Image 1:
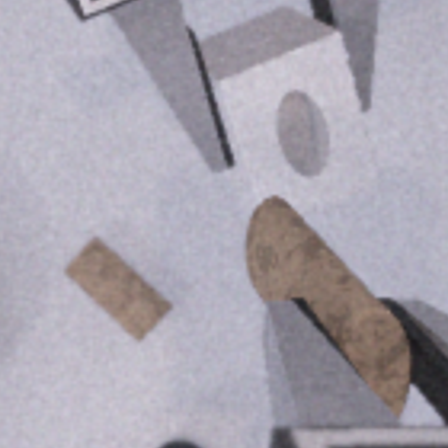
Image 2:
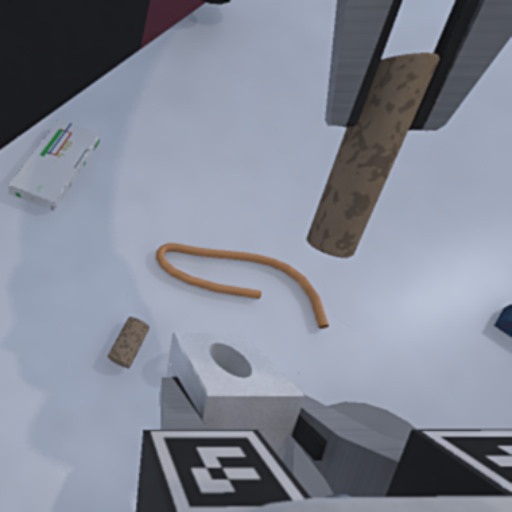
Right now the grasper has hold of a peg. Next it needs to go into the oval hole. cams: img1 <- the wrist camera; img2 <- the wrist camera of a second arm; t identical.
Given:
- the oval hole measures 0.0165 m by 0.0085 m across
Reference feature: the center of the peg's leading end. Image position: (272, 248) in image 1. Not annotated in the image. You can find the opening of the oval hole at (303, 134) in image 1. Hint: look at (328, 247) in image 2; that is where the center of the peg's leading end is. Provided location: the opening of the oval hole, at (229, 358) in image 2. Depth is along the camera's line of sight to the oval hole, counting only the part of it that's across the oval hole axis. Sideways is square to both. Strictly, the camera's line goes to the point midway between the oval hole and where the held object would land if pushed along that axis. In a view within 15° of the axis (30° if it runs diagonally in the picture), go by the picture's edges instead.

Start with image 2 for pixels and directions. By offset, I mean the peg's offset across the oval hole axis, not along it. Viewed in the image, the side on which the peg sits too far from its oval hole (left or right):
Right

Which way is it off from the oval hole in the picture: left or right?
Right
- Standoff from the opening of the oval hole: 28 mm
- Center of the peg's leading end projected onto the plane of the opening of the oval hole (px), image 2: (293, 357)

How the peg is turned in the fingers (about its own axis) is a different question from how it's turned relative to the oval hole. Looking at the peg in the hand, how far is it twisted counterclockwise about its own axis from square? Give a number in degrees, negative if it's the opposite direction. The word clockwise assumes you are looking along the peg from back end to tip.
7
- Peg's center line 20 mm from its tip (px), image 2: (368, 144)
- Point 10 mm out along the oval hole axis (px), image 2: (237, 322)

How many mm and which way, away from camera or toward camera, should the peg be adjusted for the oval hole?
9 mm toward the camera.

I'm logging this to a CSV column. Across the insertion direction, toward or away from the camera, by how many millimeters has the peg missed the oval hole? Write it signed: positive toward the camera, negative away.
-9

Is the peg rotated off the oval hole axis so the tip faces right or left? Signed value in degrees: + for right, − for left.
-4

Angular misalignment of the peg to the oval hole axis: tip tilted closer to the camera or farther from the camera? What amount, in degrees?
2 degrees farther
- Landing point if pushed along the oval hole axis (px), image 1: (212, 175)
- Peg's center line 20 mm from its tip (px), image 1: (326, 317)
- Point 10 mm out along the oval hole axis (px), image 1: (328, 155)

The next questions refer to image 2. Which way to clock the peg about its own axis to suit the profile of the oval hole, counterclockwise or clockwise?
Counterclockwise

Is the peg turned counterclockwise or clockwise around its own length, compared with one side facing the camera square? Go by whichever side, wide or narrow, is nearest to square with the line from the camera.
Counterclockwise
